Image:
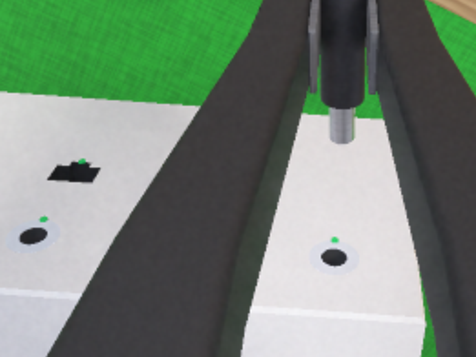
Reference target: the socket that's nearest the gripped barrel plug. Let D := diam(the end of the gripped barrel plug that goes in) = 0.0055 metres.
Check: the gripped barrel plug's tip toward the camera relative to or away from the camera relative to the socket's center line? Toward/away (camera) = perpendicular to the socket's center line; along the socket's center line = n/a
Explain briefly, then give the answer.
Tip at (341, 139), socket at (334, 257)
Gap along the axis ≈ 33.6 mm
Pushed straight in, it lands at (331, 261)
Its miss has a component of 4.6 px toward the camera
Scale that way ≈ 2.89 px/mm
Offset = 4.6 / 2.89 = 1.6 mm
Answer: toward
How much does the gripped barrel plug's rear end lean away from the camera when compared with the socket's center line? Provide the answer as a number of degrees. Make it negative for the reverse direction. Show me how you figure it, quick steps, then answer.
If it were straight, the gripped barrel plug would be seen about 59° from end-on
It's seen about 54° from end-on
Its rear end leans 59 - 54 = 5° toward the camera, so its tip points away from the camera
Answer: -5
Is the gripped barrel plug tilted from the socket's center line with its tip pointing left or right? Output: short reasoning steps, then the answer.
Tip at (341, 139)
30 mm back along its center line: (343, 16)
If it were straight, that would be at (352, 11)
The difference has a component of 8.8 px left
At about 5.01 px/mm, that's 8.8 / 5.01 = 1.8 mm
Its rear end leans asin(1.8 / 30) = 3° that way, so its tip points right
Answer: right
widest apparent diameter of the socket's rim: 26 px
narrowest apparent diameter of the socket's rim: 18 px
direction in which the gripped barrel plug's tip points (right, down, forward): [-0.01, 0.89, 0.46]
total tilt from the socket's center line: 6°
